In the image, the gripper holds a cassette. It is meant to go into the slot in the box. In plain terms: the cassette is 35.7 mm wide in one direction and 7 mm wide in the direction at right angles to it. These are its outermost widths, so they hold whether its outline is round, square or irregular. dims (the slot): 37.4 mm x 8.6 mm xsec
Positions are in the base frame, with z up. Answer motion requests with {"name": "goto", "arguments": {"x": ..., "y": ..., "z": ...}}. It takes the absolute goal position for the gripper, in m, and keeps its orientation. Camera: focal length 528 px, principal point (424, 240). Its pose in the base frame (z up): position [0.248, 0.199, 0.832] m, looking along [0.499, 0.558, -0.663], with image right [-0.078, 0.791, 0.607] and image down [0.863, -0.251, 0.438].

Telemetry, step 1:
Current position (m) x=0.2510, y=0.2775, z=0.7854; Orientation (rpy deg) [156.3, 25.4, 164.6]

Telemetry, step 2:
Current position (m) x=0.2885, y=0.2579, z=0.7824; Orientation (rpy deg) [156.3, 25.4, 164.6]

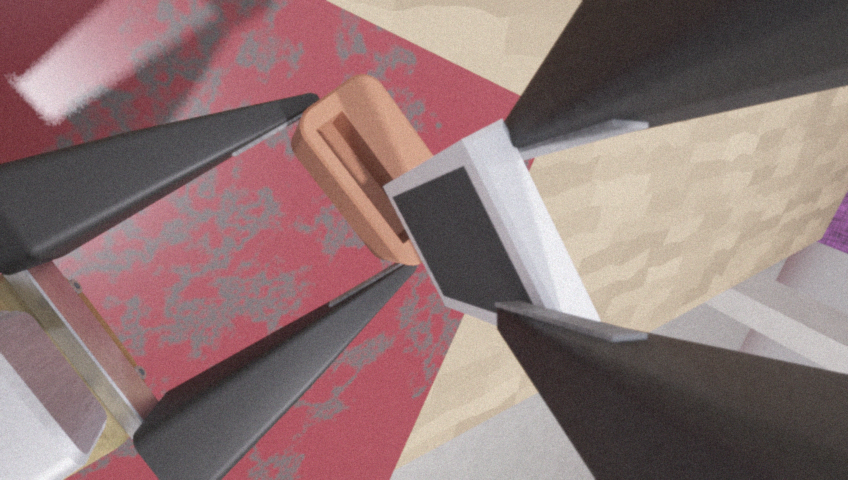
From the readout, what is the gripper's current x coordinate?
0.2885
